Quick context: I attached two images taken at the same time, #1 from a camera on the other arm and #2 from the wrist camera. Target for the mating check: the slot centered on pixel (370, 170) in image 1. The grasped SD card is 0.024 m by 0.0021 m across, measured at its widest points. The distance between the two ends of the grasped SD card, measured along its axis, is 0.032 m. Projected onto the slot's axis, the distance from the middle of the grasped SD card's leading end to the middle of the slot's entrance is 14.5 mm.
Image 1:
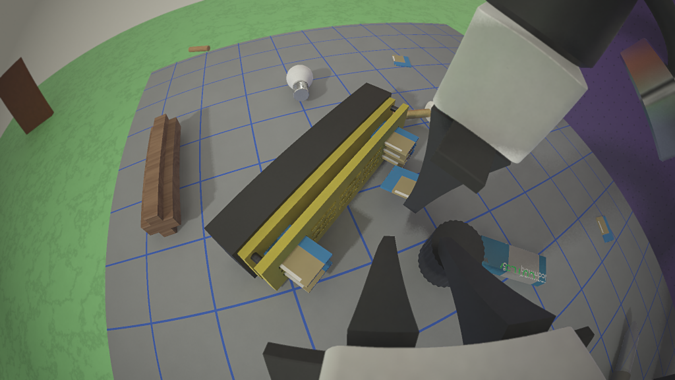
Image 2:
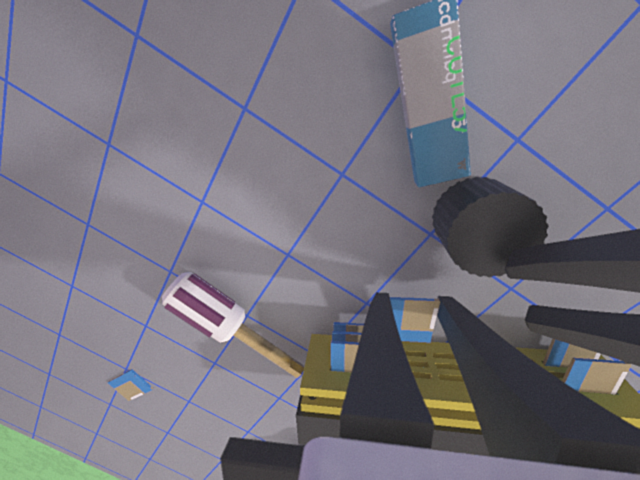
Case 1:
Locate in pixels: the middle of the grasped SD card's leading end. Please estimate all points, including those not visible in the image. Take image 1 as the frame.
(387,176)

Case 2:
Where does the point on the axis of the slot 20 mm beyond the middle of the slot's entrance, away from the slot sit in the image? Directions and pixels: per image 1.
(393,183)

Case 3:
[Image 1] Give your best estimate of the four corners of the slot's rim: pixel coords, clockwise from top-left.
(379,159), (378,162), (361,182), (362,179)

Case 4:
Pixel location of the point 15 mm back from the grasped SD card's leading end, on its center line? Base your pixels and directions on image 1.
(405,183)

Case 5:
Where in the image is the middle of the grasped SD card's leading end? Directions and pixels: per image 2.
(407,339)

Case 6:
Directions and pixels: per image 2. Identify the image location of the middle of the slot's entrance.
(403,352)

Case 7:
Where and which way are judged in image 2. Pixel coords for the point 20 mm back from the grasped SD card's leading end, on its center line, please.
(411,315)

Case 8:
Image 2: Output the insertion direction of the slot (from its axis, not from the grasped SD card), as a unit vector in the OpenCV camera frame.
[0.03, 0.91, 0.41]

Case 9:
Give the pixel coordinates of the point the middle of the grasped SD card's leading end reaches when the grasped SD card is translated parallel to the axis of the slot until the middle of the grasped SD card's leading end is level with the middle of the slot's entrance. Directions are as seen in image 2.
(404,359)

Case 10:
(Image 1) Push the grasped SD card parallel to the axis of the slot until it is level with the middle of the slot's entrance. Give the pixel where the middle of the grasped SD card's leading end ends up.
(371,166)

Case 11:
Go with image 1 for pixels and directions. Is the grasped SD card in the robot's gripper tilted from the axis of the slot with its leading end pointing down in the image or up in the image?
Down

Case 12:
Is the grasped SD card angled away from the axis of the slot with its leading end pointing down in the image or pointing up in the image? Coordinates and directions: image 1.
Down

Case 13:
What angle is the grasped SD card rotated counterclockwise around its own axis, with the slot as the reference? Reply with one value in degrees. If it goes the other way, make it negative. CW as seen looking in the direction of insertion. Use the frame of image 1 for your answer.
0

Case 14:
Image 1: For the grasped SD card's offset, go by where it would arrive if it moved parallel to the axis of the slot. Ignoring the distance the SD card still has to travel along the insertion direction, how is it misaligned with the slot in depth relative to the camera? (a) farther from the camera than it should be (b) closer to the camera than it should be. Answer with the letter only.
b

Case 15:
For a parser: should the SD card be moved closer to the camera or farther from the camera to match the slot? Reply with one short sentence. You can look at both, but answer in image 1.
It should be moved farther from the camera.

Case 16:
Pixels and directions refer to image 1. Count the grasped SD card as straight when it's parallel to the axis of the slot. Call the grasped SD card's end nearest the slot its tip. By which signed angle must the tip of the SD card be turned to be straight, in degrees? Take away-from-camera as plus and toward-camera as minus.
-8°

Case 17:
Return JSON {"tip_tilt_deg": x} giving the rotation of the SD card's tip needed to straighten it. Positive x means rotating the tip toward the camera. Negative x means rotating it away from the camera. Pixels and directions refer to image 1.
{"tip_tilt_deg": 8}
